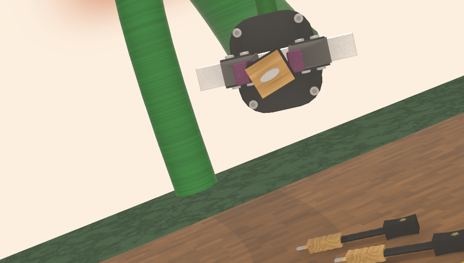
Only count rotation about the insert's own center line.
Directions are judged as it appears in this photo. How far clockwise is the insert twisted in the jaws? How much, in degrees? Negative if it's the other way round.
-19

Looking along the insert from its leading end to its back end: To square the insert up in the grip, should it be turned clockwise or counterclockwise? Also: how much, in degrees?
19° clockwise

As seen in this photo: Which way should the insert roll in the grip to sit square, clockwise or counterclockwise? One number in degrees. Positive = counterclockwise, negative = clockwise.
-19
